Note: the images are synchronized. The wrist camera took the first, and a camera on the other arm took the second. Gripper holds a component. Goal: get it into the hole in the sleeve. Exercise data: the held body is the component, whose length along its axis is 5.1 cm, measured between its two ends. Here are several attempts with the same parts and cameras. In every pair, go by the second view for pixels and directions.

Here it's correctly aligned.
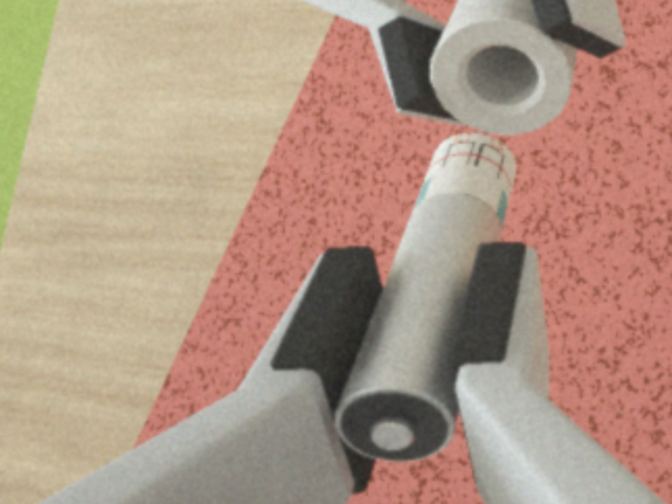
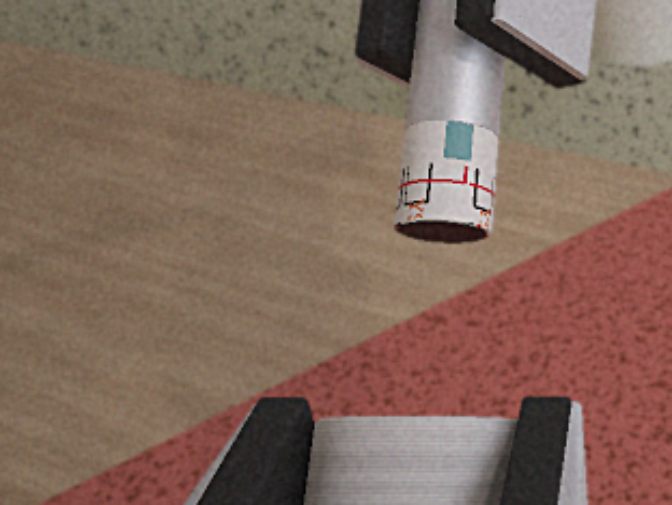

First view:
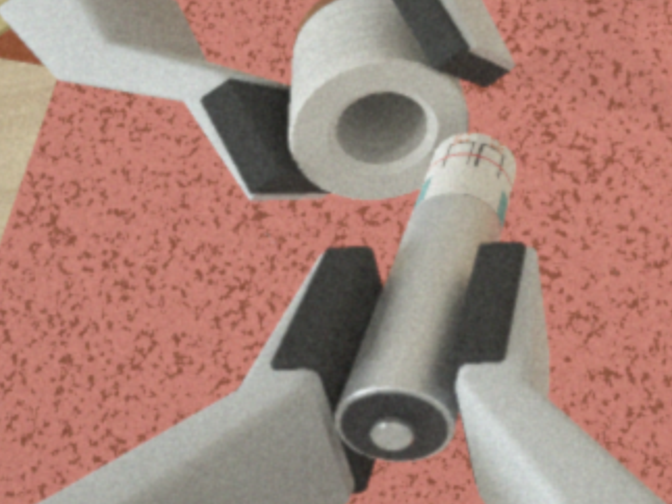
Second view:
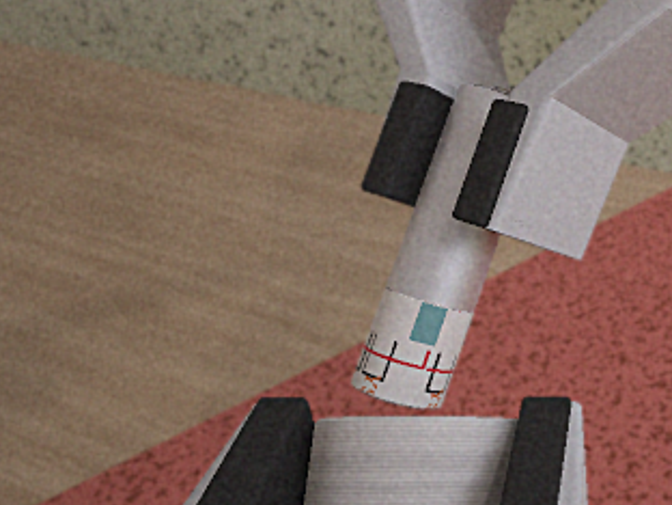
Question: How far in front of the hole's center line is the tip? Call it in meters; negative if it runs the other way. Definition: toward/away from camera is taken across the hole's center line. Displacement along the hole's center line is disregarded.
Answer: -0.015

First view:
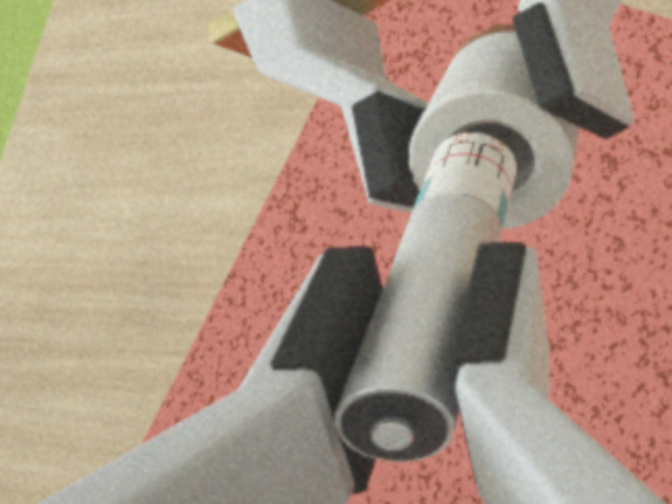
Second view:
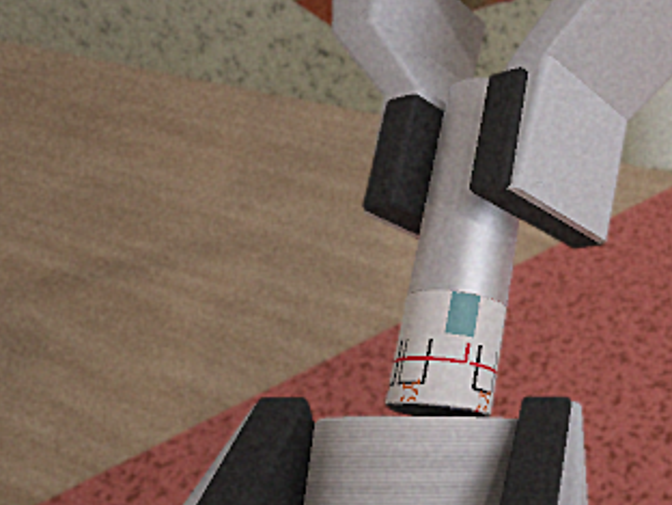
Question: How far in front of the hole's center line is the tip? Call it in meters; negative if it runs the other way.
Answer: 0.002
